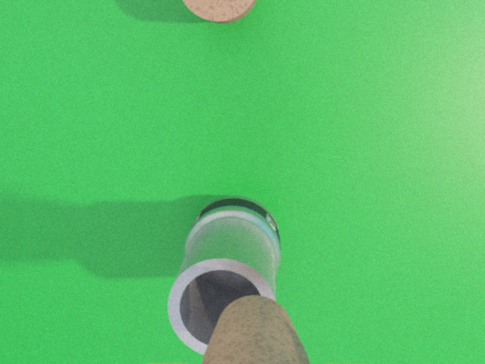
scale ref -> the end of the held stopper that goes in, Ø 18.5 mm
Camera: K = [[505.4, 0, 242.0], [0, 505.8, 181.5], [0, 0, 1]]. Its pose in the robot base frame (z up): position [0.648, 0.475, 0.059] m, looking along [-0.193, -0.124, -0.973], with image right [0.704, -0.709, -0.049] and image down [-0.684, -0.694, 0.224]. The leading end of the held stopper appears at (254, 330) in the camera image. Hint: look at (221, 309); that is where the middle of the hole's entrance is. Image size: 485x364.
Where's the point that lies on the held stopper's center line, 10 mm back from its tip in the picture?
(255, 358)

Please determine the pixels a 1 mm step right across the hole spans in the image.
4.4

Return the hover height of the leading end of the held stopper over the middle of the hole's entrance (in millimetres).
14.6 mm

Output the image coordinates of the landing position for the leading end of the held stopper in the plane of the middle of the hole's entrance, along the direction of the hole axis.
(256, 297)

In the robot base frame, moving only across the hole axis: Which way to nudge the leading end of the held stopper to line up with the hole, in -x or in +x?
-x

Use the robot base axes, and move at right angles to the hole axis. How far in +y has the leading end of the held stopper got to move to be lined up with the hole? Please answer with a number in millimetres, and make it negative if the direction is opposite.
3.2

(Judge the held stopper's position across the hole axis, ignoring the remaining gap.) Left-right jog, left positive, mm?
7.4 mm

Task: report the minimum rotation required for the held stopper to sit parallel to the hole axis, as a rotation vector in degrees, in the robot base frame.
[-1, -2, 0]

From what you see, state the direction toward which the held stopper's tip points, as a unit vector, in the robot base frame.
[-0.04, 0.01, -1.00]

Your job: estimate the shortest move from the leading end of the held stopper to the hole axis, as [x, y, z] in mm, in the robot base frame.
[-7.8, 3.2, 0.0]

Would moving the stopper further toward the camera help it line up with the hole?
No

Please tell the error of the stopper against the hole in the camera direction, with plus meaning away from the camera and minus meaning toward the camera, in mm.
-4.1 mm

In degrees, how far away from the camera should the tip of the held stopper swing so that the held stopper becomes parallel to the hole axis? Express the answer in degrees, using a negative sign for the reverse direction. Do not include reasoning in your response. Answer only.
-1.5
